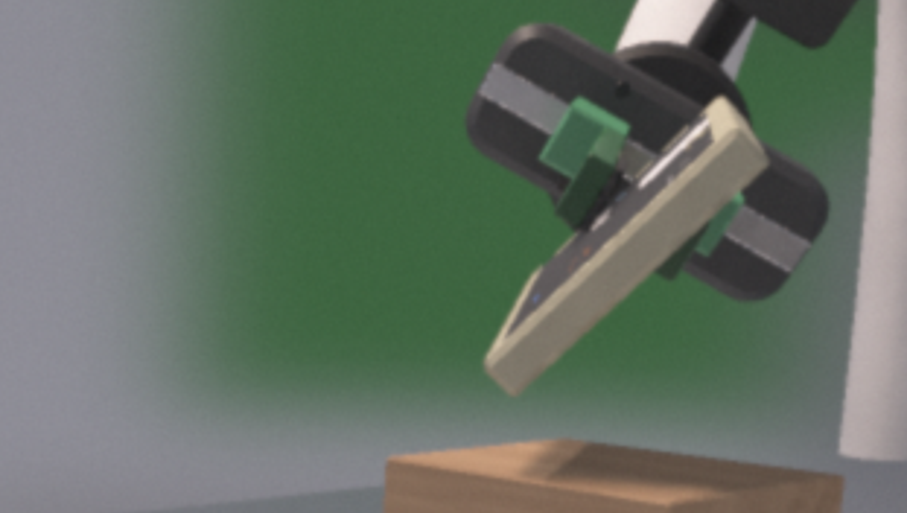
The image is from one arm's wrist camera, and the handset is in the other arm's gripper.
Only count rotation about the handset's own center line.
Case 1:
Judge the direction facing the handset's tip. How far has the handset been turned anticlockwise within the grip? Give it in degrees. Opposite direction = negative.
-15.4
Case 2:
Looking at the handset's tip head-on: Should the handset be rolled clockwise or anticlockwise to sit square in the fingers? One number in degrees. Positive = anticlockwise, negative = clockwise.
15.4
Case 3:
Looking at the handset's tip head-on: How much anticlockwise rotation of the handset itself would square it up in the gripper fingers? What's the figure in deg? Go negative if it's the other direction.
15.4
